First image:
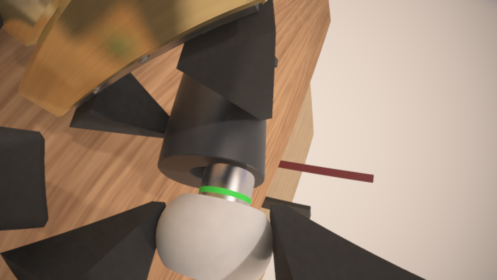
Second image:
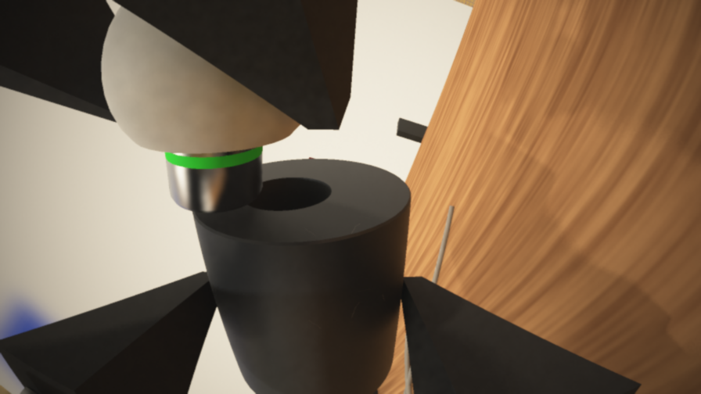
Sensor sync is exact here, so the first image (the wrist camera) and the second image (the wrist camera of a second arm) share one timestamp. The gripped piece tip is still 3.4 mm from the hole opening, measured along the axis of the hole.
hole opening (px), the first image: x=211, y=174
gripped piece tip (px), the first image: x=230, y=173
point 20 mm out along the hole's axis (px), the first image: x=207, y=212
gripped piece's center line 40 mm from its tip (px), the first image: x=210, y=260
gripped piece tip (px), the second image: x=216, y=190
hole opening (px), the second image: x=286, y=191
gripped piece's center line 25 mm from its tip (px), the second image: x=213, y=88
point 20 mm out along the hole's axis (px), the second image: x=281, y=115
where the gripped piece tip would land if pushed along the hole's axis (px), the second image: x=218, y=203
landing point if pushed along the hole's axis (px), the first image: x=230, y=166

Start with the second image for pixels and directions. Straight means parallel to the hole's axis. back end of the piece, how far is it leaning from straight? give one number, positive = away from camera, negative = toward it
-5°

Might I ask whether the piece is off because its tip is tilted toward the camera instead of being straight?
No

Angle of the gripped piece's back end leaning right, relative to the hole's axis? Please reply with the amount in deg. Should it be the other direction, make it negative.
5

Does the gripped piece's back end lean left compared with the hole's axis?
no

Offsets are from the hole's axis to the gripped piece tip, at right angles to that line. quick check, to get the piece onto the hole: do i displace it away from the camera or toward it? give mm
away from the camera, 2 mm
